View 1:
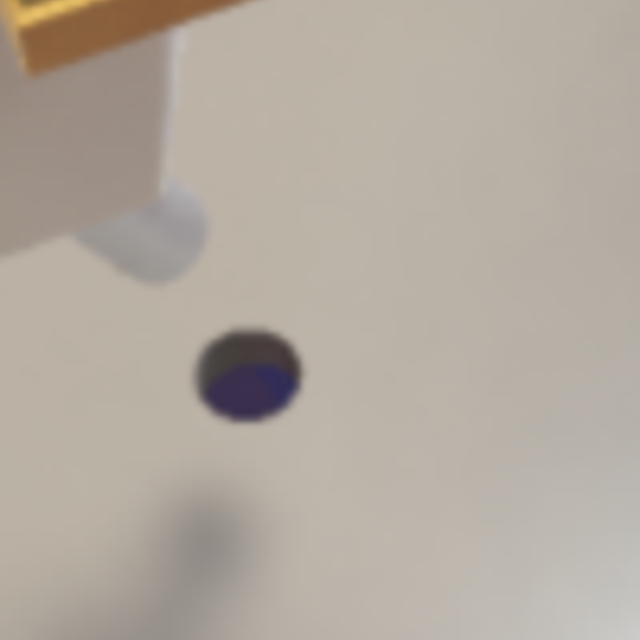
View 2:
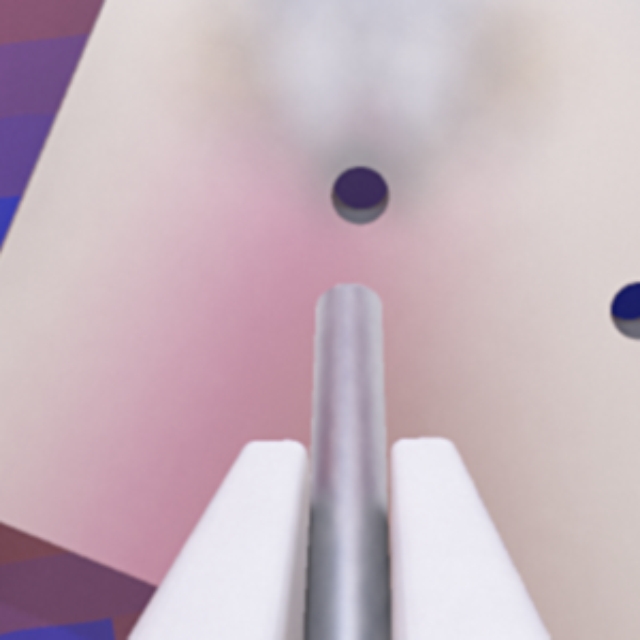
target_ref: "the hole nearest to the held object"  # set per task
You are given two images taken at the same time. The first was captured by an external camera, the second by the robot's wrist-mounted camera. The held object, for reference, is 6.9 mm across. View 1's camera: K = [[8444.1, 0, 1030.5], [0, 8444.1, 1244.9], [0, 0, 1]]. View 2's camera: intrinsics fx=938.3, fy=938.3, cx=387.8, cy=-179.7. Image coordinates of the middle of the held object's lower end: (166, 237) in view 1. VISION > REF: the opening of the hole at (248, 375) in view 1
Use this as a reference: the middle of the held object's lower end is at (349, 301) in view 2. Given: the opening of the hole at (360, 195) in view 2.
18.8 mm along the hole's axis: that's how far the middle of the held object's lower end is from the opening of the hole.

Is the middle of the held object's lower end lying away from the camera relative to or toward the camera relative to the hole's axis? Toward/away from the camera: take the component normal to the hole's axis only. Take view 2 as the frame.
Away

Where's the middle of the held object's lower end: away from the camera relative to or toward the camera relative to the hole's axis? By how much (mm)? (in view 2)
Away, 3.7 mm

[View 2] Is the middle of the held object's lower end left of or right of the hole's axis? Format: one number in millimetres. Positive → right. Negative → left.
-0.5

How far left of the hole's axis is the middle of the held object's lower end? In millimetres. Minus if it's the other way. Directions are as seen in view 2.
0.5
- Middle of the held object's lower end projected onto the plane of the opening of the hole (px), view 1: (192, 384)
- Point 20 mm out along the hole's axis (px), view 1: (221, 219)
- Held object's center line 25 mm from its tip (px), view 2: (348, 571)

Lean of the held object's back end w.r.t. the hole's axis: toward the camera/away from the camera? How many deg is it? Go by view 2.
Away, 25 degrees
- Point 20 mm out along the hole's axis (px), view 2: (355, 271)
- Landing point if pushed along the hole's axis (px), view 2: (354, 224)
